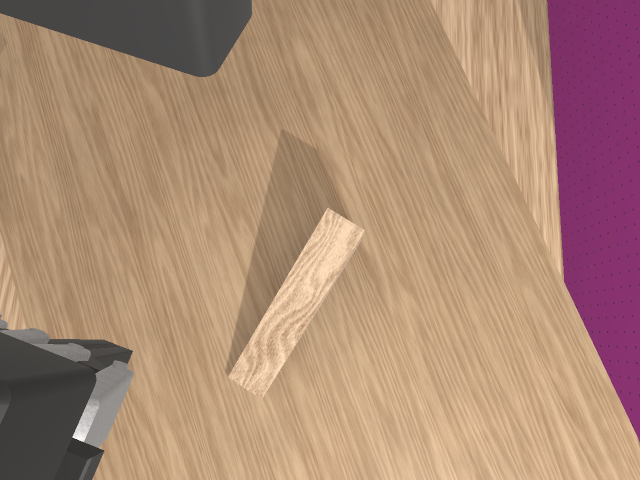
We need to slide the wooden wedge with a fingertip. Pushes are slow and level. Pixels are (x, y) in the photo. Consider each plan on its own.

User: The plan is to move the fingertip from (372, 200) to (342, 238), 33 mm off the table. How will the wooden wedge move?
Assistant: It slides along with almost no turn.

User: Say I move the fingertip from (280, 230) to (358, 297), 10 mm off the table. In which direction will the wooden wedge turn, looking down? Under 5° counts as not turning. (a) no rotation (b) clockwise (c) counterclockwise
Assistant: b

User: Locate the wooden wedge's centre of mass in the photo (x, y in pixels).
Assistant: (309, 284)

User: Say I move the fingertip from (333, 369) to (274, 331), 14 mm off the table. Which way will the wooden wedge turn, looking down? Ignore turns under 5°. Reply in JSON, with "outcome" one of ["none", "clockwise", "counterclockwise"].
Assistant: {"outcome": "clockwise"}

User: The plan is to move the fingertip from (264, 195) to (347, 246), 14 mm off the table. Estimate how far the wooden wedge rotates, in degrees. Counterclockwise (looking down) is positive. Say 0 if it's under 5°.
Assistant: -27

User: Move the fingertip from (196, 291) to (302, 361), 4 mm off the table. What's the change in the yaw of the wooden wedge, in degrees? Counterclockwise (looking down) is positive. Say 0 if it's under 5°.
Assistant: 37

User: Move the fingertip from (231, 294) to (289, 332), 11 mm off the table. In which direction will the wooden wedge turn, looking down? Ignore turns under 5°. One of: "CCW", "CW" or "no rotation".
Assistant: CCW

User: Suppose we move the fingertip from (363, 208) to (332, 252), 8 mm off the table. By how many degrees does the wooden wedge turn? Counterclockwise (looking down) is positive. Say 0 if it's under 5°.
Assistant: 0

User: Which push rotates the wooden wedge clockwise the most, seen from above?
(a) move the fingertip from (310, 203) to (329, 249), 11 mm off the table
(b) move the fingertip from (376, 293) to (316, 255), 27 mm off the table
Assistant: (a)
